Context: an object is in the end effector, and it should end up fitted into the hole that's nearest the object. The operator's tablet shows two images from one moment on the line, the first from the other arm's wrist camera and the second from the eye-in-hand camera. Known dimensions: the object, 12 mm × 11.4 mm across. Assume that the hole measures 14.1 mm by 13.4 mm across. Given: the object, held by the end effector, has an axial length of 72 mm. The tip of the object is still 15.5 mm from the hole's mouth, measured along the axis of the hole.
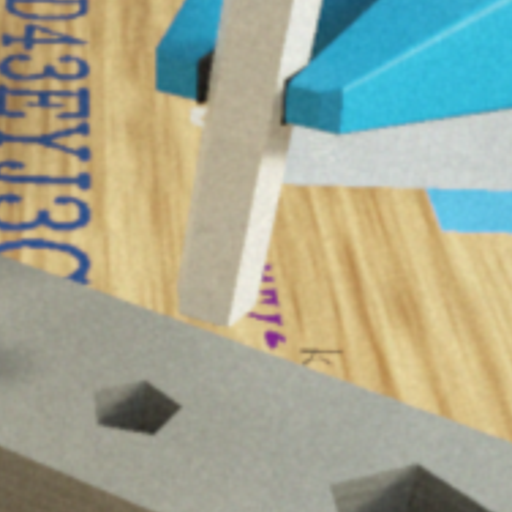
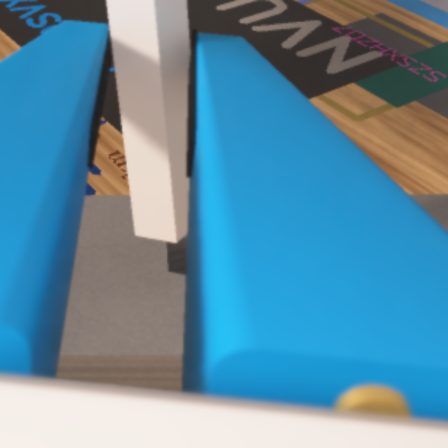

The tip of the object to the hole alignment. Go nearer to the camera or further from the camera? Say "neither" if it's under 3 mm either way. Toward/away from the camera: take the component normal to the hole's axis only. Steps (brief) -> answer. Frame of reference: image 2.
Image 2: lower end at [166, 223], hole at [198, 255]
Image 1: lower end at [211, 304], hole at [134, 407]
Let g be the gap along the axis, d the offset away from image 2's camera, and s the offset to the right in image 2
s ≈ -6.0 mm
In image 2 it looks 5.1 mm out along the axis: 0.76 g + 0.65 d + 0.02 s = 5.1
In image 1 it looks 15.4 mm out along the axis: 0.81 g - 0.49 d + 0.32 s = 15.4
Solving: g = 15.4 mm, d = -9.9 mm
Answer: Further
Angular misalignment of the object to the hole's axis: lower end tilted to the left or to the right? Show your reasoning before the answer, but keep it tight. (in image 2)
Lower end at [166, 223]
30 mm back along its center line: [151, 71]
If it were straight, that would be at [168, 72]
The difference has a component of 17.9 px to the left
At about 6.43 px/mm, that's 17.9 / 6.43 = 2.8 mm
Its back end leans asin(2.8 / 30) = 5° that way, so its lower end points to the right
Answer: Right
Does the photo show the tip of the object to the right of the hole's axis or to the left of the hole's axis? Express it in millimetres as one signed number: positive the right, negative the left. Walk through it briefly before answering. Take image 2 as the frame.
Lower end at [166, 223], hole at [198, 255]
Gap along the axis ≈ 15.5 mm
Pushed straight in, it lands at [165, 290]
Its miss has a component of 32.4 px to the left
Scale that way ≈ 5.38 px/mm
Offset = 32.4 / 5.38 = 6.0 mm
Answer: -6.0
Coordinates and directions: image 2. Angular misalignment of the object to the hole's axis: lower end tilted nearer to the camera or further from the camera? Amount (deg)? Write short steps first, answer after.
Lower end at [166, 223]
30 mm back along its center line: [151, 71]
If it were straight, that would be at [168, 72]
The difference has a component of 0.9 px further from the camera
At about 3.14 px/mm, that's 0.9 / 3.14 = 0.3 mm
Its back end leans asin(0.3 / 30) = 1° that way, so its lower end points nearer to the camera
Answer: Nearer, 1°
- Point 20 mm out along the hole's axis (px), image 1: [141, 291]
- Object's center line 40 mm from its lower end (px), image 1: [261, 41]
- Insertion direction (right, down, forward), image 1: [-0.05, 0.74, 0.68]
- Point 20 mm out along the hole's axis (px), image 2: [202, 170]
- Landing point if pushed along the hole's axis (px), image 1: [203, 392]
